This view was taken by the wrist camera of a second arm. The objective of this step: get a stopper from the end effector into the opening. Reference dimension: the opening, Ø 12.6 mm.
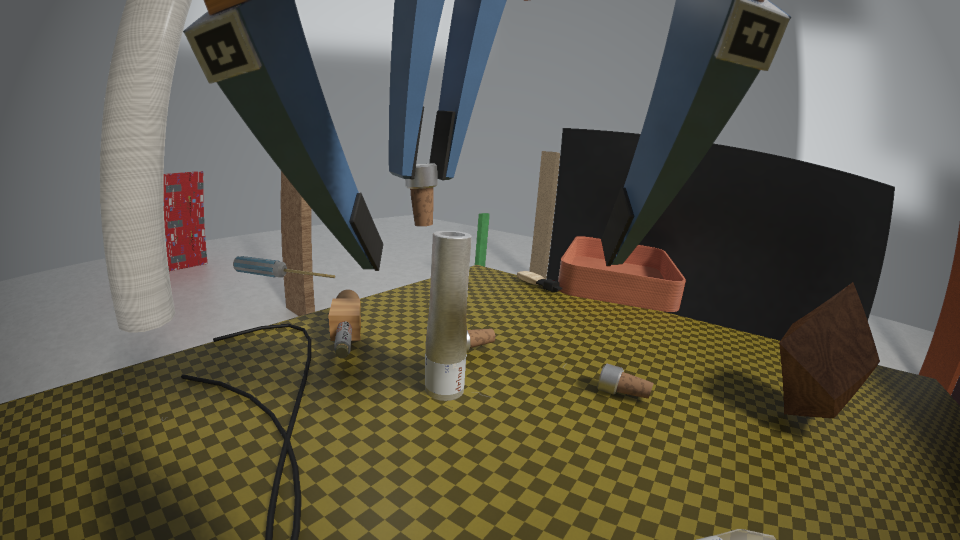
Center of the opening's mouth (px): (452, 234)
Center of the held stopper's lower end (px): (423, 224)
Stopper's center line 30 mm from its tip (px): (420, 169)
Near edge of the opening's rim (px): (452, 236)
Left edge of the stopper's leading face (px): (414, 225)
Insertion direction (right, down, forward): [-0.08, 0.96, 0.25]
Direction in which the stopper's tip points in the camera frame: [0.02, 0.95, 0.31]
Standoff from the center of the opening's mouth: 1 mm
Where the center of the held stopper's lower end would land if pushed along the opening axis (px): (423, 226)
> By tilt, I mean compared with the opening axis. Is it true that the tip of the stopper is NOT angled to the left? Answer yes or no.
yes
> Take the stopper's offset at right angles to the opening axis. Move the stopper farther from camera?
No
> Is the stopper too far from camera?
Yes
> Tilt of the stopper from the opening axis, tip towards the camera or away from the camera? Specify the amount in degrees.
Away, 3°
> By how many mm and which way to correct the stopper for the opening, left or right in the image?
15 mm right
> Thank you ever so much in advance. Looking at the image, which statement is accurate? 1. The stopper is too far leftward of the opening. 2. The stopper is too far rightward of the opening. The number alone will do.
1
